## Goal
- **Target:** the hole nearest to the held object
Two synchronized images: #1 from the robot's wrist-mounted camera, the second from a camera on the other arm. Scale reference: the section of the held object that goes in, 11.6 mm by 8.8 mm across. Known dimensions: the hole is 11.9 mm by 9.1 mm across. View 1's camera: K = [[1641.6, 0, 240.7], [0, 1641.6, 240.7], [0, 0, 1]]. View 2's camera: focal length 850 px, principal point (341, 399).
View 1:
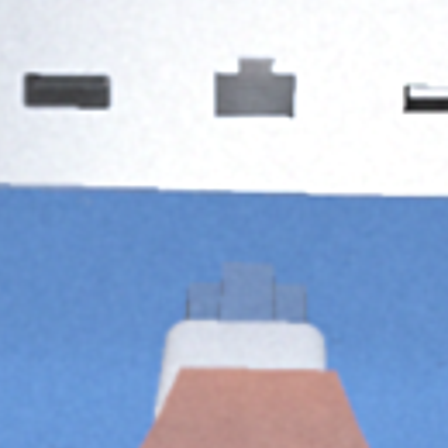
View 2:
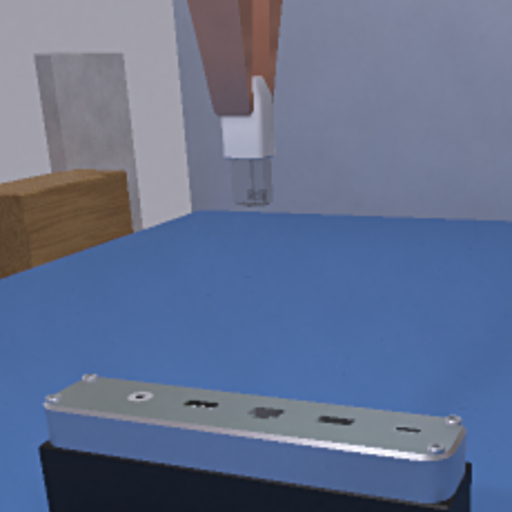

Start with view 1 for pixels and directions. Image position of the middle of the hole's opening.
(255, 95)

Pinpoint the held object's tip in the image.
(247, 312)

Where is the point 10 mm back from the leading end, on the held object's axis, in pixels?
(245, 356)

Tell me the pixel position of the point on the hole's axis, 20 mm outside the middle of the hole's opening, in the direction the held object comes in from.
(253, 139)

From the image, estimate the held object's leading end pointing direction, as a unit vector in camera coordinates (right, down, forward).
[0.02, -0.37, 0.93]

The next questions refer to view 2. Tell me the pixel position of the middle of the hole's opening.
(266, 412)

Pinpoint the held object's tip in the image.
(253, 203)

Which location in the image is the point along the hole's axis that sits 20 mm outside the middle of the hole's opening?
(263, 360)

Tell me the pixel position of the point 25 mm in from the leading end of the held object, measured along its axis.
(248, 125)

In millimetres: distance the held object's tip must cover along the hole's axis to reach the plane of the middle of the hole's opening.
75.5 mm

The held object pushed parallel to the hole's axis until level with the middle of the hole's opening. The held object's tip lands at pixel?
(266, 412)

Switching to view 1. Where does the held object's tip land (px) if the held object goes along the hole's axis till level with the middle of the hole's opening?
(256, 95)

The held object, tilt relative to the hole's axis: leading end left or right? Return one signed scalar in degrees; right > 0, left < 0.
0

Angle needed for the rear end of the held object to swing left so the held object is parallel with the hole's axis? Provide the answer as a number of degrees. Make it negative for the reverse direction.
0

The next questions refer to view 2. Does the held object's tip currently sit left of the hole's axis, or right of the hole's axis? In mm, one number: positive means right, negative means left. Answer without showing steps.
-0.1

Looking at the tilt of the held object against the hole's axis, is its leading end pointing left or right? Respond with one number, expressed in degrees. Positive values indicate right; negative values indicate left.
0
